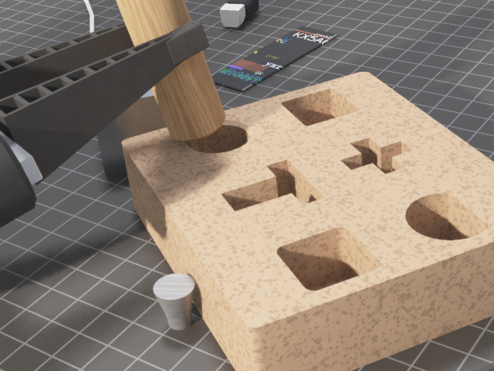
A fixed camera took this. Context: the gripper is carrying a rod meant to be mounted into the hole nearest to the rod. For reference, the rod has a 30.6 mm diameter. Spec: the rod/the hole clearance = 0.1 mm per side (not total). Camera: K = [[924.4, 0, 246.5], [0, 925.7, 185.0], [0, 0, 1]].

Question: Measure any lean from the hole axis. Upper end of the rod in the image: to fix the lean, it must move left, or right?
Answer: right

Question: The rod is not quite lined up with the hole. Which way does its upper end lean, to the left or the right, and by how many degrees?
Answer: To the left, 11.6°

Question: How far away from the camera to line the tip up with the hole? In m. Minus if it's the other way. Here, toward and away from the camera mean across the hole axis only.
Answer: -0.0045

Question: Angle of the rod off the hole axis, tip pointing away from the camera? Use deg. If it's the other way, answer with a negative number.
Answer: -1.4

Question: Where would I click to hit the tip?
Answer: (198, 127)

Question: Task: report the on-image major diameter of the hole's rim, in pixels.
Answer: 59 px

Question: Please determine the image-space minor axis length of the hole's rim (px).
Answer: 29 px

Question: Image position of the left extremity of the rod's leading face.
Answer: (174, 135)

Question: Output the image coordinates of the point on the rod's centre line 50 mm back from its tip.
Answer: (166, 41)

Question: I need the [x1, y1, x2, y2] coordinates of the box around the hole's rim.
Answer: [189, 121, 248, 151]

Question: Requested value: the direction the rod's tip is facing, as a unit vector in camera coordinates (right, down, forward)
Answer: [0.30, 0.81, 0.51]

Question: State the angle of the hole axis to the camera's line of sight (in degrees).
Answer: 61.2 degrees

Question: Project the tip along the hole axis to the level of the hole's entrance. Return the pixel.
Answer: (199, 134)

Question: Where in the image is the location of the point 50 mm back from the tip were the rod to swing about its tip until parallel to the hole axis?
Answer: (186, 37)
